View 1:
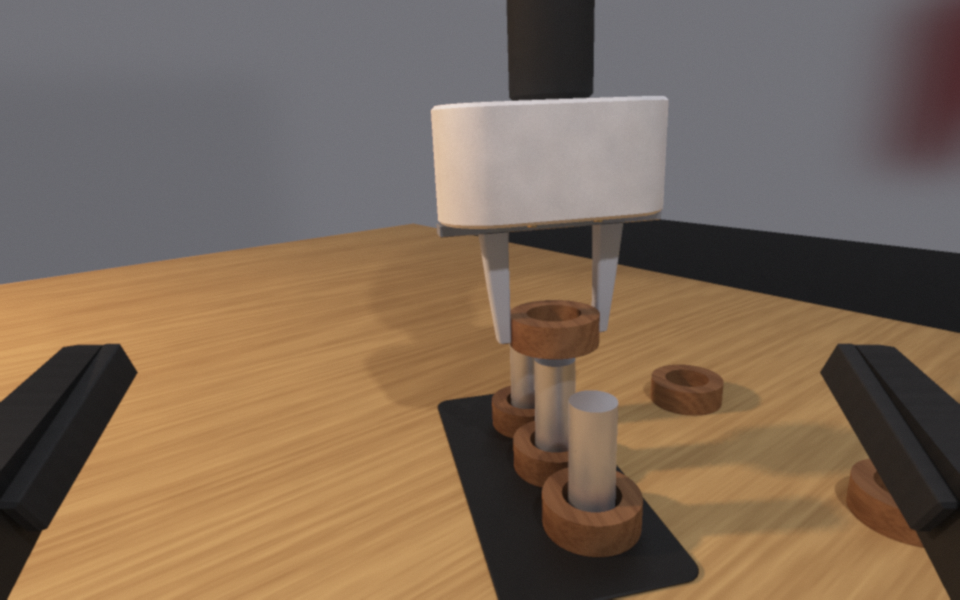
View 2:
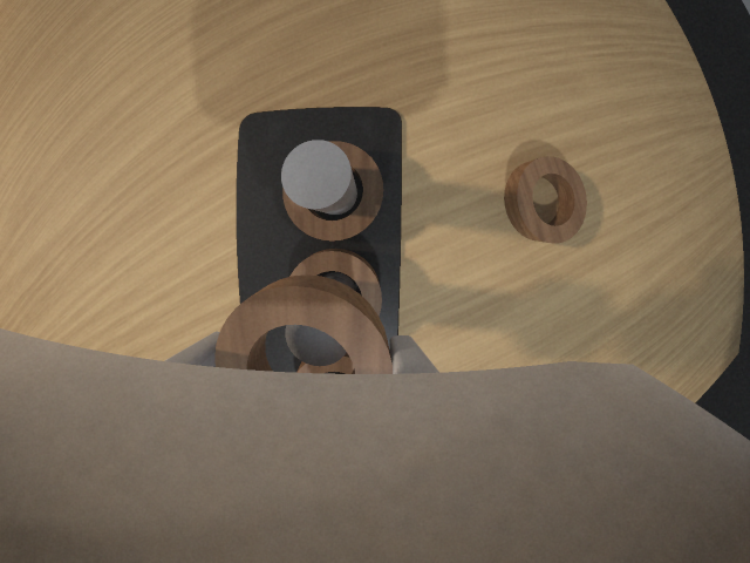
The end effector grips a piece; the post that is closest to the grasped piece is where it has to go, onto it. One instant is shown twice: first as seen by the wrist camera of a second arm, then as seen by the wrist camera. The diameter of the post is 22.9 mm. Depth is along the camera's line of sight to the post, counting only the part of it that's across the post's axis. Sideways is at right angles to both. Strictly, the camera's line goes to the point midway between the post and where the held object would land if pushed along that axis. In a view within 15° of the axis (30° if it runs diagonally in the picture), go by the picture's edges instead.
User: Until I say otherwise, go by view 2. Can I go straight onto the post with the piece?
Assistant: Yes. It's lined up and straight, so slide it straight on.
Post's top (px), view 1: (554, 358)
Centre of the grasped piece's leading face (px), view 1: (554, 342)
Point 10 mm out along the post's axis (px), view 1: (554, 342)
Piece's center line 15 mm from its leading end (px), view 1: (553, 316)
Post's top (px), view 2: (317, 336)
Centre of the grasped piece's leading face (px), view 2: (310, 352)
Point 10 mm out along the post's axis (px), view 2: (312, 347)
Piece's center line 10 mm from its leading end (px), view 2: (304, 365)
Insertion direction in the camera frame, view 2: [-0.03, -0.18, 0.98]
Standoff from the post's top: 10 mm
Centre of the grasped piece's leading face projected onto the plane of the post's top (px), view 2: (315, 340)
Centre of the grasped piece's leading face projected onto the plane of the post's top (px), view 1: (554, 359)
